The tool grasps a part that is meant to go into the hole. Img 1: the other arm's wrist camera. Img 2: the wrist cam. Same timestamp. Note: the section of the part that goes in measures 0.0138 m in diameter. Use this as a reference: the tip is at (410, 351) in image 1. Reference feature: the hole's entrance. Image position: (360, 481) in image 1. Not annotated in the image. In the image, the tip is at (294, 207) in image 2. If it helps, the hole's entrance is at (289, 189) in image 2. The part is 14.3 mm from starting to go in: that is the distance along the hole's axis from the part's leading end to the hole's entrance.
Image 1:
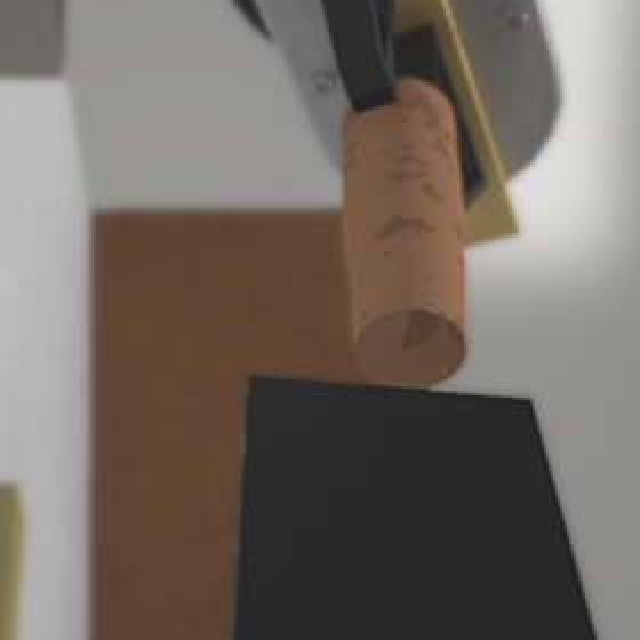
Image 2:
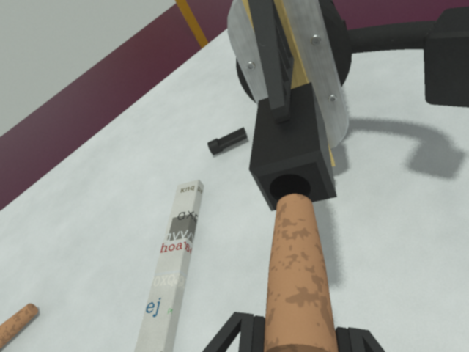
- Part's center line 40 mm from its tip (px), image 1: (397, 140)
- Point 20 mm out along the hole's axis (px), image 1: (350, 332)
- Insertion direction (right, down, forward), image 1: [-0.09, 0.59, -0.80]
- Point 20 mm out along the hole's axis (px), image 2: (290, 235)
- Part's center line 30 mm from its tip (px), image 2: (298, 298)
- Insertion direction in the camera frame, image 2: [0.12, -0.65, 0.75]
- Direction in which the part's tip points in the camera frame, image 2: [0.12, -0.61, 0.78]
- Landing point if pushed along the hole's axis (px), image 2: (293, 176)
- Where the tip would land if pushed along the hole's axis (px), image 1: (425, 462)
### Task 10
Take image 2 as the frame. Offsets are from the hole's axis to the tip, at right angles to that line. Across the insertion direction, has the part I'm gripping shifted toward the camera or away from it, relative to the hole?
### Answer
It has shifted toward the camera.
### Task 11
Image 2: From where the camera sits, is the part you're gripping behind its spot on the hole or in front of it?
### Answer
In front
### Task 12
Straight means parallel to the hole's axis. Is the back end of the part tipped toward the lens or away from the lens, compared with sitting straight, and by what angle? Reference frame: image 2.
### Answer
Toward the lens, 3°
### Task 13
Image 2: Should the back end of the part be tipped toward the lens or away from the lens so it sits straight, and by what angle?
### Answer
Away from the lens, 3°
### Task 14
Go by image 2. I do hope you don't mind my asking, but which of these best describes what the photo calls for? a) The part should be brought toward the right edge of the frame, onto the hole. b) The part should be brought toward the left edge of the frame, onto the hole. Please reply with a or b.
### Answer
b
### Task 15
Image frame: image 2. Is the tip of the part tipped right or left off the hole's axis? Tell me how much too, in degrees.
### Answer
0°
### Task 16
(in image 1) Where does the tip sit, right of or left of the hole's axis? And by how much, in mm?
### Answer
Right, 6 mm
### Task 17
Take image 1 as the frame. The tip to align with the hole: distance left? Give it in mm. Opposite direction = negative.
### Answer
+6
